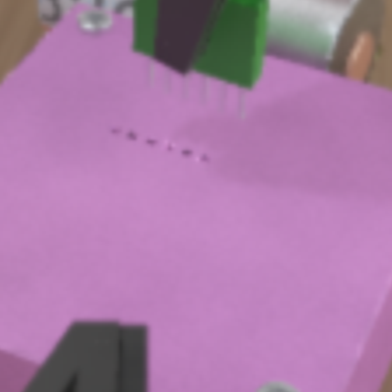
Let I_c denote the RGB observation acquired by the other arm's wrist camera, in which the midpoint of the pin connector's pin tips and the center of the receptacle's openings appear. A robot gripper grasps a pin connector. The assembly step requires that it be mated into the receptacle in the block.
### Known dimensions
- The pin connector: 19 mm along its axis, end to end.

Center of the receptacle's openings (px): (159, 143)
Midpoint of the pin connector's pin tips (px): (193, 101)
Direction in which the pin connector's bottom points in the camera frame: [-0.01, 0.85, 0.53]
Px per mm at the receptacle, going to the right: 7.6
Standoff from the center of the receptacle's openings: 10 mm
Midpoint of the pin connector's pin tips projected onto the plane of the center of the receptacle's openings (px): (188, 164)
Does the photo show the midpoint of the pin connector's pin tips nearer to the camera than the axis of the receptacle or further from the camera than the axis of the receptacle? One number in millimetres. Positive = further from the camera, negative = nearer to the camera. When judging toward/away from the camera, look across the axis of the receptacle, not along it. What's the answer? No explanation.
-4
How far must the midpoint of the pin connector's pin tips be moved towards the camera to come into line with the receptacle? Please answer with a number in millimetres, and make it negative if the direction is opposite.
-4
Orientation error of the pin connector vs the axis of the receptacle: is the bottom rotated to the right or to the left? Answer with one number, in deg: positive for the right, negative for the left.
1
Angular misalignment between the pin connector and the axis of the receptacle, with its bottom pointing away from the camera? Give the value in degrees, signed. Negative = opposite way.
4
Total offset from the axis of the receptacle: 6 mm
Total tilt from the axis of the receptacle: 4°
